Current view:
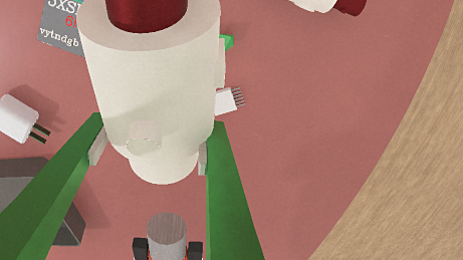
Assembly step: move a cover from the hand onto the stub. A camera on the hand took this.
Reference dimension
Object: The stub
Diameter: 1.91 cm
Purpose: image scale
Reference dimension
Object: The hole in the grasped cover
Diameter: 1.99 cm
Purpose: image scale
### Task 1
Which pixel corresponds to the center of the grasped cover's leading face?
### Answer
(163,154)
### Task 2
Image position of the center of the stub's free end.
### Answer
(166,227)
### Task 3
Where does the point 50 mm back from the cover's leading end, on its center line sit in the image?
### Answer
(152,54)
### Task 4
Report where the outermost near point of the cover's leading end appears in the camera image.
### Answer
(165,184)
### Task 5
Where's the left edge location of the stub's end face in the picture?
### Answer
(146,228)
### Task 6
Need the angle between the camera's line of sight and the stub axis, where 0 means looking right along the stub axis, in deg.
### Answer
32°
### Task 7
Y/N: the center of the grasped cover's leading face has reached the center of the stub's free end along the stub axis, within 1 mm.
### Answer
no
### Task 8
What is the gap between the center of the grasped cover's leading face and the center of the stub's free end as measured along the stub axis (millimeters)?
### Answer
47 mm
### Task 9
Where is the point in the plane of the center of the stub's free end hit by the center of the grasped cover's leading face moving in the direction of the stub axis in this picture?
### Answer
(166,220)
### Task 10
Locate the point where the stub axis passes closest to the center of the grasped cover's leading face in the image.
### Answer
(162,162)
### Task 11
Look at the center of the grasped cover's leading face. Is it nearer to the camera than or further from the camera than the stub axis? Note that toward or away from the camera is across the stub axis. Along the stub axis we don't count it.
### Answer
further
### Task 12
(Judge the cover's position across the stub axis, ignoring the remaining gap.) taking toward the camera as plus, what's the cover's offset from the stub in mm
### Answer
-4 mm
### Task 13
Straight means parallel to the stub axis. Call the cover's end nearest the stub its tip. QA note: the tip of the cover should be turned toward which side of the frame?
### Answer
Left
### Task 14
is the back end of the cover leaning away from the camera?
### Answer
no
